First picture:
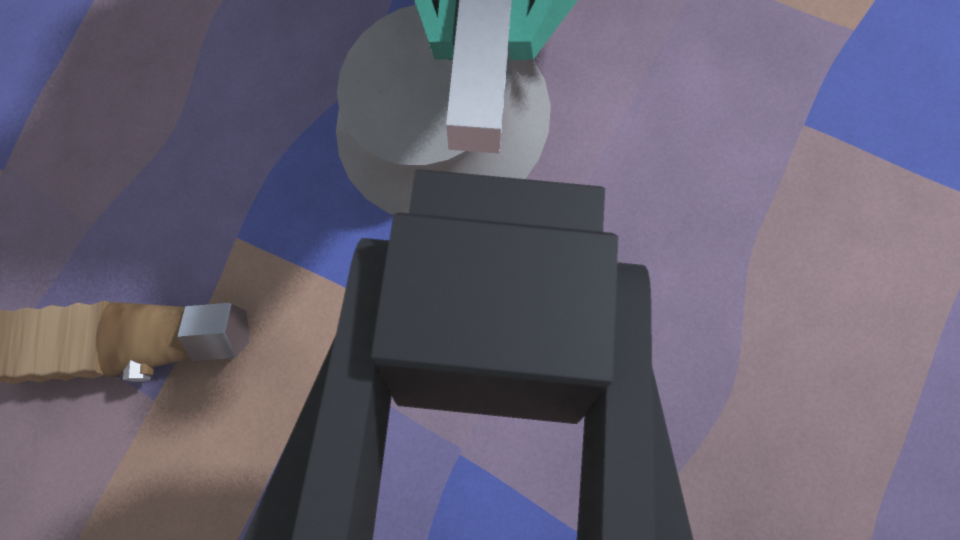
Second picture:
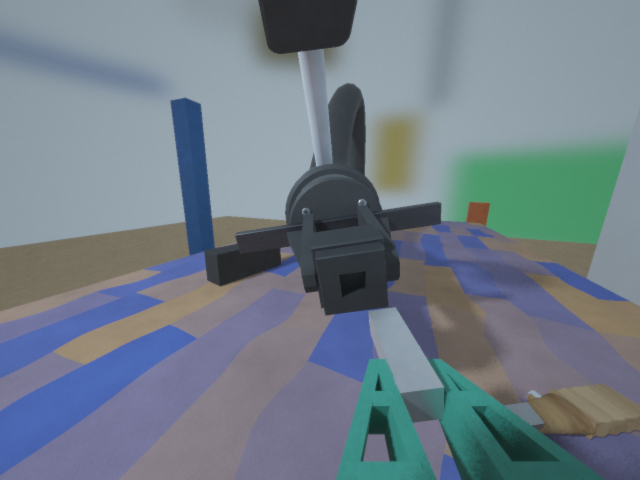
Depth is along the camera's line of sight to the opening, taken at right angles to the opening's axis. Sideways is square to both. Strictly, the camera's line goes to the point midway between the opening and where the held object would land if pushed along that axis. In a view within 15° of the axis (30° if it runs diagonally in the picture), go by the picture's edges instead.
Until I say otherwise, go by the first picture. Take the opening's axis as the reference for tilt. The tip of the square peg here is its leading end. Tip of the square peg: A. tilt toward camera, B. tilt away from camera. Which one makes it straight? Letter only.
A
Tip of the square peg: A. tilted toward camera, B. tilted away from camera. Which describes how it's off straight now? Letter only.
B
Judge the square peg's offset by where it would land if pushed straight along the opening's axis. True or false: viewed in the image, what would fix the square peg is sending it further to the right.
True
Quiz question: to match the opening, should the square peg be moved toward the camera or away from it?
Toward it
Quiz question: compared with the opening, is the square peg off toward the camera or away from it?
Away from it
